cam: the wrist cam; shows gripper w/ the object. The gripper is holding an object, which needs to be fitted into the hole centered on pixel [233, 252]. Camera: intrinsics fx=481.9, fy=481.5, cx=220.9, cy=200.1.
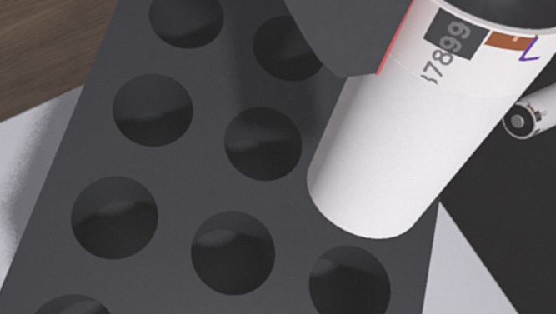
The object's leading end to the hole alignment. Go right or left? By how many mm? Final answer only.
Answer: Left, 23.1 mm
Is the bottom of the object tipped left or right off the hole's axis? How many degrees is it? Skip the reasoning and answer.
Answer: Left, 1°
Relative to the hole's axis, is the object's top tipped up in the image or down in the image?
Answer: Up
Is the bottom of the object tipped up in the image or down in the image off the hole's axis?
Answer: Down
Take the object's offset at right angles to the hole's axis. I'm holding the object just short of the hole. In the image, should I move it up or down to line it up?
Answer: down
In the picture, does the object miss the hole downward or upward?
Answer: It misses upward in the picture.
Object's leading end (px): [363, 189]
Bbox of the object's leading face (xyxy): [306, 146, 419, 239]
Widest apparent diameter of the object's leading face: 119 px
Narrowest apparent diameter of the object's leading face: 85 px
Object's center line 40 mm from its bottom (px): [455, 38]
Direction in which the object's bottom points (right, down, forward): [-0.13, 0.58, 0.81]
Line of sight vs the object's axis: 44°
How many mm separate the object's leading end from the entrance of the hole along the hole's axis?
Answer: Hard to tell when looking along the axis: probably 36 to 52 mm. A side view would help.
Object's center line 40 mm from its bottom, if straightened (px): [470, 110]
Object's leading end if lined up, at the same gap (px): [262, 217]
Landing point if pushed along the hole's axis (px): [305, 231]
